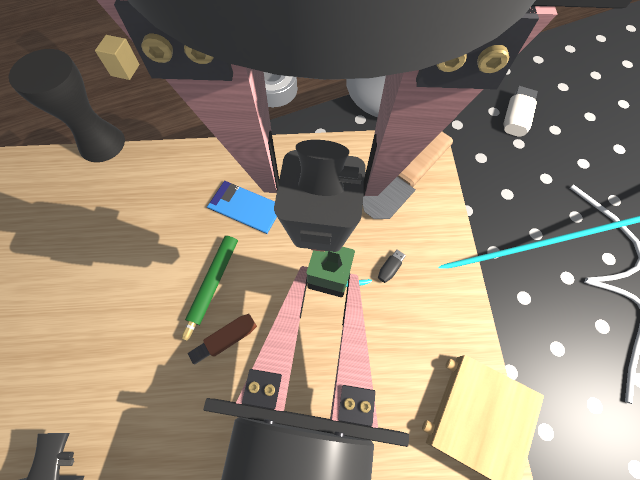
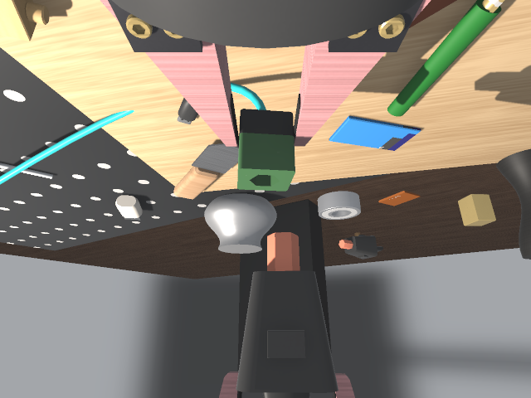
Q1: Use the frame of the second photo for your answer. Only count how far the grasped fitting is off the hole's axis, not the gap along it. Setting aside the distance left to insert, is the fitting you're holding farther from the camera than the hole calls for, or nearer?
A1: Farther
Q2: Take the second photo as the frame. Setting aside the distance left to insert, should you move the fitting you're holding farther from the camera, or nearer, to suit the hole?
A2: Nearer
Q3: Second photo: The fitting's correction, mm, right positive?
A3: -7 mm
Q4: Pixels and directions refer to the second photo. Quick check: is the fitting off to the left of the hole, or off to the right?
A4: It's off to the right.
